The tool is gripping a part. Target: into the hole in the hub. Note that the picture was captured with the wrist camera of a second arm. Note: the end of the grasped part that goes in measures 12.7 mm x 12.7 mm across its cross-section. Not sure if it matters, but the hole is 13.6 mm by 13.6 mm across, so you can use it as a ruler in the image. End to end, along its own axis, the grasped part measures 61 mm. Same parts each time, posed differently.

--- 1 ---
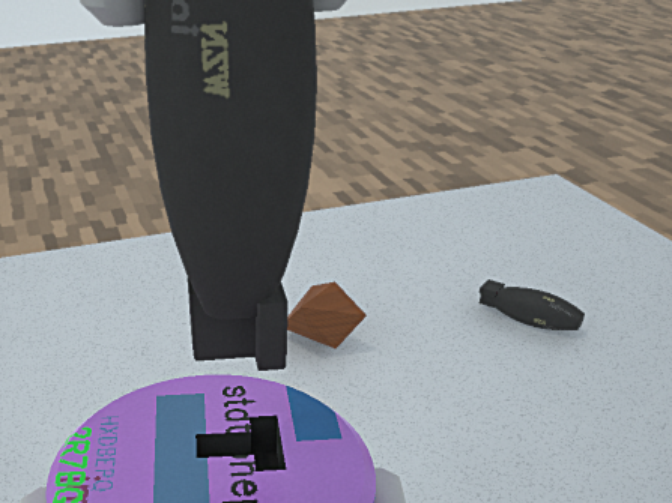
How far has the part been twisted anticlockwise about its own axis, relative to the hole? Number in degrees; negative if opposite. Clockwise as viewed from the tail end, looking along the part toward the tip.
2.7

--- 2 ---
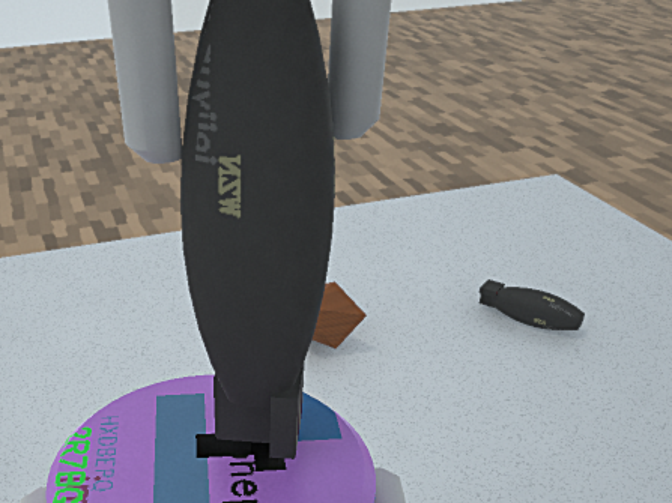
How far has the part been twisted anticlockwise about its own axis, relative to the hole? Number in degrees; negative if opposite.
-12.0

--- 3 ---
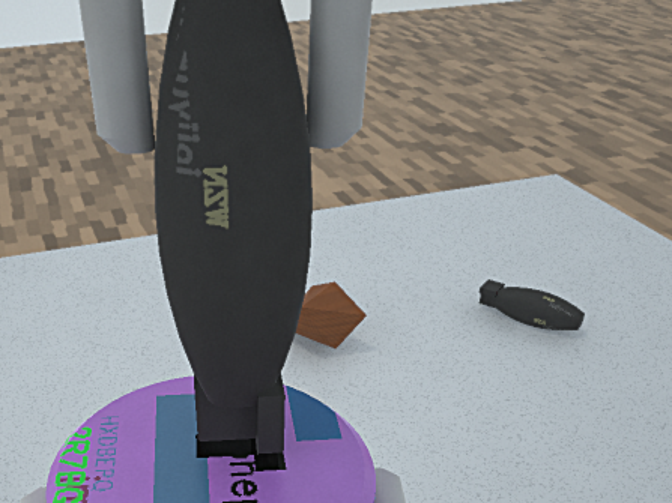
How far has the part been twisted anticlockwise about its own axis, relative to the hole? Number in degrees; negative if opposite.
0.0

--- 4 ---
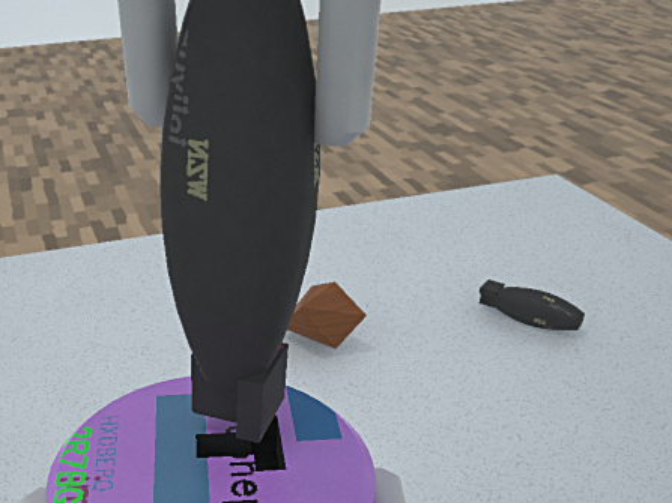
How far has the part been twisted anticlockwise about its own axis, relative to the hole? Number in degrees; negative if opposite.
-23.4

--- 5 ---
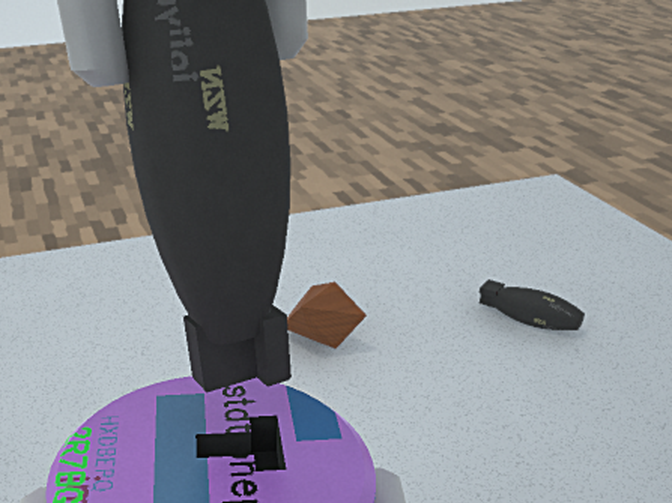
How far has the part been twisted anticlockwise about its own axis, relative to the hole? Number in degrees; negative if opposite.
21.1

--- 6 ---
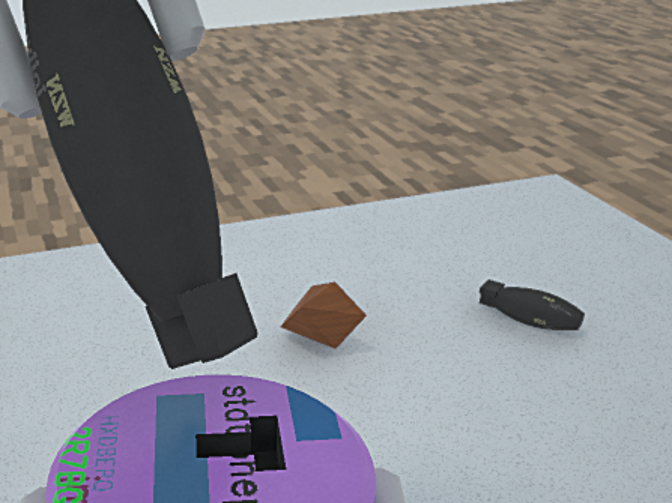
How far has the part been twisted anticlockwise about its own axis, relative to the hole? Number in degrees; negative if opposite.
-27.2

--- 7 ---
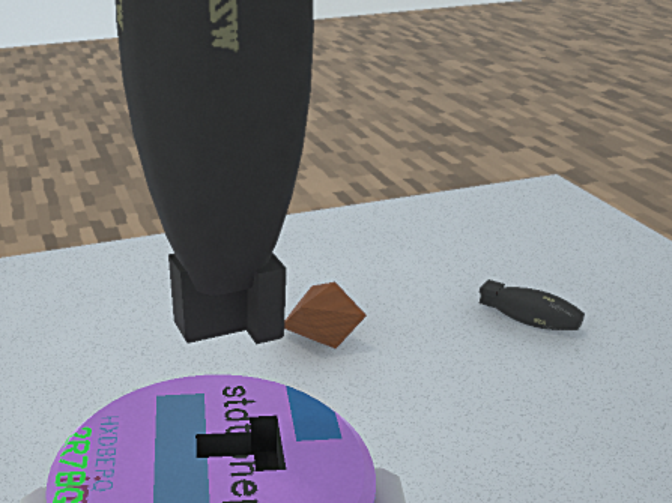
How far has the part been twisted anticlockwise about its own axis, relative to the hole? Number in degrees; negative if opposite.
17.6

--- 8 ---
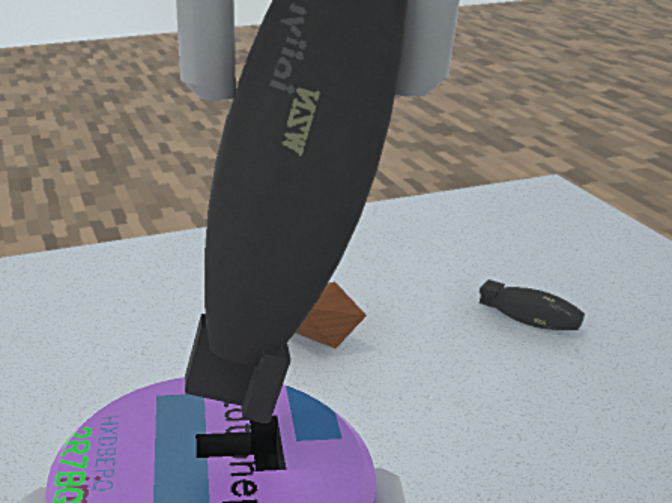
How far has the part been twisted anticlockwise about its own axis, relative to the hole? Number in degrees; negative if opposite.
-2.3
